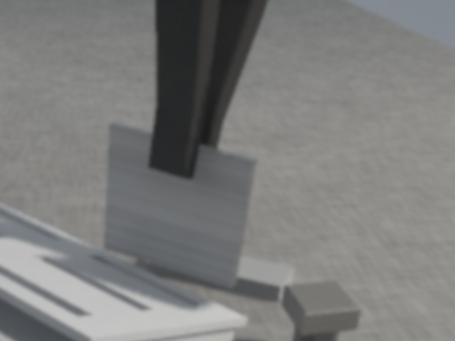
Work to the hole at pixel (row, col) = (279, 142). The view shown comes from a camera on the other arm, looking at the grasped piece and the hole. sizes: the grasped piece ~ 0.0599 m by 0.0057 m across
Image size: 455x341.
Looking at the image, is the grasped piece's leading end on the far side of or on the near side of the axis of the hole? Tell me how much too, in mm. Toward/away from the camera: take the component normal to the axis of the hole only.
Can't tell exactly from this view: probably between 7.0 mm to the far side and 20.0 mm to the far side. A closer look or another angle would help.
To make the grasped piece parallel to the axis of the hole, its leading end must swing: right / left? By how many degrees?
5° left
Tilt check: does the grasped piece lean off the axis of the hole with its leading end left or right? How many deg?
5° right
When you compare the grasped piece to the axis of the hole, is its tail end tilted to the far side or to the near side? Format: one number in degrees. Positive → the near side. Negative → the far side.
+7
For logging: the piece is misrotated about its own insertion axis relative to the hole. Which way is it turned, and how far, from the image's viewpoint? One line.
counterclockwise 16 degrees
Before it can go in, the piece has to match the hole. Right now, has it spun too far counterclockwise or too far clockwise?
counterclockwise
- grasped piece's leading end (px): (168, 266)
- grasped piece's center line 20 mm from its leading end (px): (173, 218)
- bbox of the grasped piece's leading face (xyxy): [103, 245, 235, 288]
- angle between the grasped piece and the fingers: 9°
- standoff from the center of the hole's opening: 4.6 mm
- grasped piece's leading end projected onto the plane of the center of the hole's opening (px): (166, 277)
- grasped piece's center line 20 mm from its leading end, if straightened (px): (178, 218)
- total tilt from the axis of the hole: 8°
